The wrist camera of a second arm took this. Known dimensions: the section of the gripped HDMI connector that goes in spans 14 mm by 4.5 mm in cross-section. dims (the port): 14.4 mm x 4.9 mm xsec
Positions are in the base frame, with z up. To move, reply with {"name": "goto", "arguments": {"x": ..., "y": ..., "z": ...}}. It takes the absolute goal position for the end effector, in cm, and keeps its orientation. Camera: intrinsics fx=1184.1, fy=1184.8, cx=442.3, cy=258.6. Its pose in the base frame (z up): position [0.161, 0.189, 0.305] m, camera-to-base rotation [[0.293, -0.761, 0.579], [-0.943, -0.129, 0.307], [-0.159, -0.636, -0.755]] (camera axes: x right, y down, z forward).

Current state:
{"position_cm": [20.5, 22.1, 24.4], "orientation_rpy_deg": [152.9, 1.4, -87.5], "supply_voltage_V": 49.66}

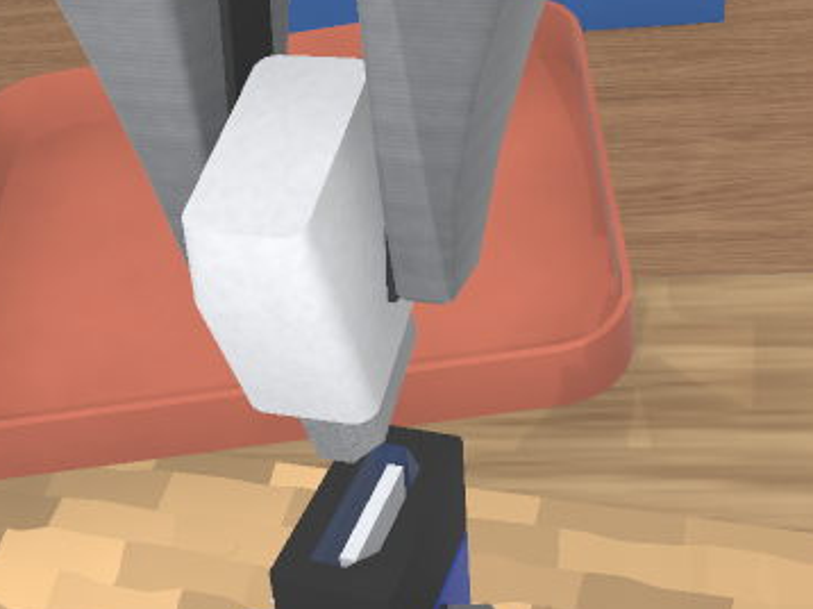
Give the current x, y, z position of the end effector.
[20.5, 22.1, 24.4]
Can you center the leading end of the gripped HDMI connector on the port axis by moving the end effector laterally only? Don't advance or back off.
{"name": "goto", "arguments": {"x": 20.4, "y": 22.2, "z": 24.5}}
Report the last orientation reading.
[152.9, 1.4, -87.5]
